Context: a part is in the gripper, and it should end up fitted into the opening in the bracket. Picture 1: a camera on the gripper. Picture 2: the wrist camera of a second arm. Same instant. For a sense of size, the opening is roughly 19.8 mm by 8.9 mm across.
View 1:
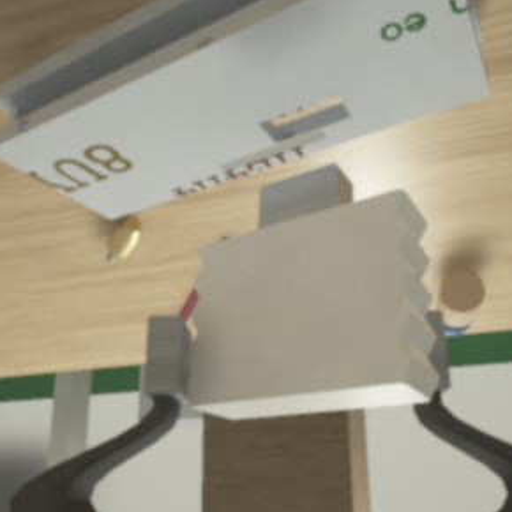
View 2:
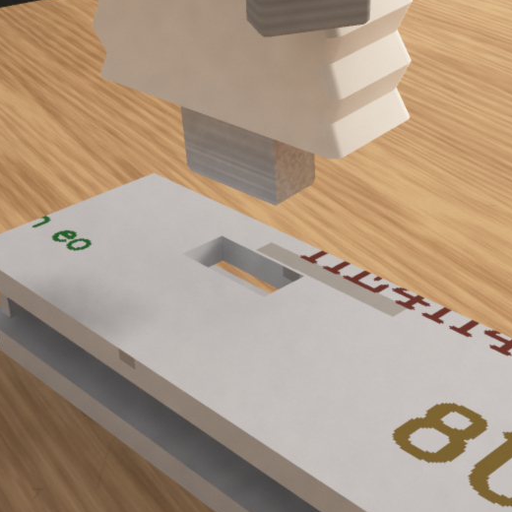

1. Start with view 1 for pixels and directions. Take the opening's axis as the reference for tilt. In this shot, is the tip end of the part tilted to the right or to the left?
It's tilted to the right.
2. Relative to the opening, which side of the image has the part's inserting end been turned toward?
Right
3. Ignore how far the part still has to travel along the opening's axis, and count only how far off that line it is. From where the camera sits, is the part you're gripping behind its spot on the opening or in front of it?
Behind
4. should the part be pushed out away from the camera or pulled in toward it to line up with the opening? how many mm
pulled in toward the camera, 1.8 mm
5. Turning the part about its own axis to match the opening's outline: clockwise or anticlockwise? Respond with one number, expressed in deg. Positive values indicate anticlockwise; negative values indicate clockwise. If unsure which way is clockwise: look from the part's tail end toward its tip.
-3
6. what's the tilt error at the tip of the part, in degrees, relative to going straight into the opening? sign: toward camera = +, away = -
-3°
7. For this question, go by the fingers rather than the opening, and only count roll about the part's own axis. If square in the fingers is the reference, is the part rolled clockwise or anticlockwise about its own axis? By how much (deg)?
30° anticlockwise
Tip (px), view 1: (306, 183)
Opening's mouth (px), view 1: (304, 120)
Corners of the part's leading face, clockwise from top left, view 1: (261, 186), (335, 161), (351, 181), (280, 203)
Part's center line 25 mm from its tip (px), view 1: (305, 285)
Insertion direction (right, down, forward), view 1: [-0.02, -0.96, 0.28]
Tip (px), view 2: (250, 177)
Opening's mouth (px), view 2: (241, 264)
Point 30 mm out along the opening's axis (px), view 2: (235, 88)
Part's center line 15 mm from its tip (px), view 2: (243, 86)
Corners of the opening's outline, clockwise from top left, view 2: (182, 253), (221, 235), (304, 276), (263, 297)
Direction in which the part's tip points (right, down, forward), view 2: [0.09, 0.80, 0.59]
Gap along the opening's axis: 15.4 mm
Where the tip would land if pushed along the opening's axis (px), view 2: (252, 263)
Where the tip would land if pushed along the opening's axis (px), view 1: (303, 125)
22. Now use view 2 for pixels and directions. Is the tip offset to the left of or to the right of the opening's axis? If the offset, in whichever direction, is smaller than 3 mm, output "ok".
ok
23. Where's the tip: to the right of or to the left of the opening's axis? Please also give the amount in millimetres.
1.8 mm right
